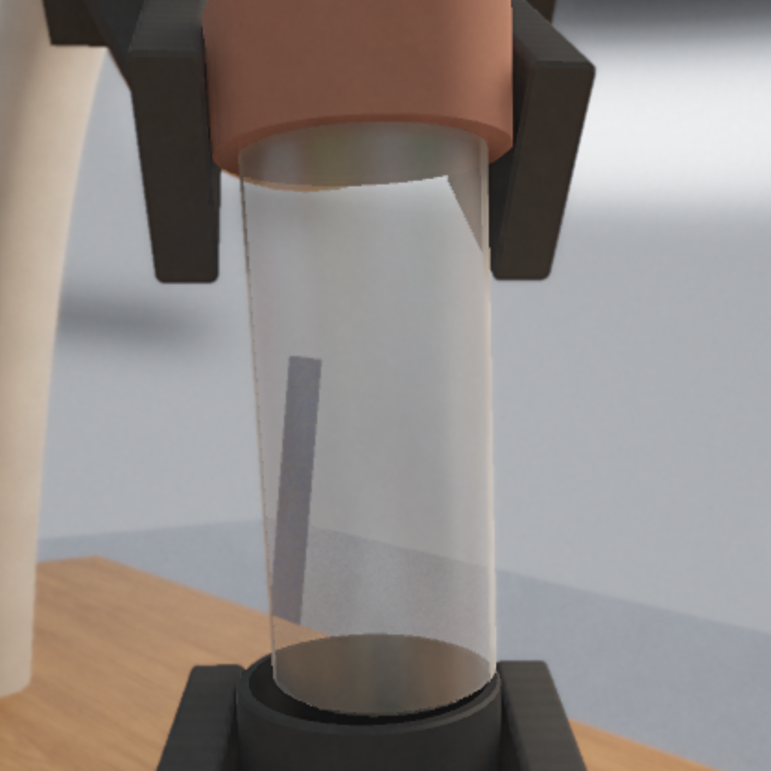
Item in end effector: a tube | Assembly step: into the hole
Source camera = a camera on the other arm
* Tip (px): (384,671)
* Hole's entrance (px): (368,674)
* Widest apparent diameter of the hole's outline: 239 px
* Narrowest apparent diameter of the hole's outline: 89 px
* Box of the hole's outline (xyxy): [248, 636, 487, 725]
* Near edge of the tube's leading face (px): (386,715)
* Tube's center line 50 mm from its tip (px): (366,252)
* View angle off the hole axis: 69°
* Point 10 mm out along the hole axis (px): (366,596)
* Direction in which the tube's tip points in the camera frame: [0.04, 0.98, 0.17]
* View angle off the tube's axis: 67°
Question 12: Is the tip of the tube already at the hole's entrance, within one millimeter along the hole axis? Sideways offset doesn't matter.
Yes
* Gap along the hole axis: 0.001 m
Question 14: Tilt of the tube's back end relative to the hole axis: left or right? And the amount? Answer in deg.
Left, 1°
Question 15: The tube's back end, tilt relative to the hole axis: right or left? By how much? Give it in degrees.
Left, 1°
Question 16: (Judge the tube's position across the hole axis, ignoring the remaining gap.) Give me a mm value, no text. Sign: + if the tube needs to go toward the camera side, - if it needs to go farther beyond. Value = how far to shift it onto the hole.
-1
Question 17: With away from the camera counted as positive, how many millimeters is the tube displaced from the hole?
-1 mm
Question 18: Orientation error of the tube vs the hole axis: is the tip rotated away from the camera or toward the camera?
Away
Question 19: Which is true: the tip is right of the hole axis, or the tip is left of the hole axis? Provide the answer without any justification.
Right
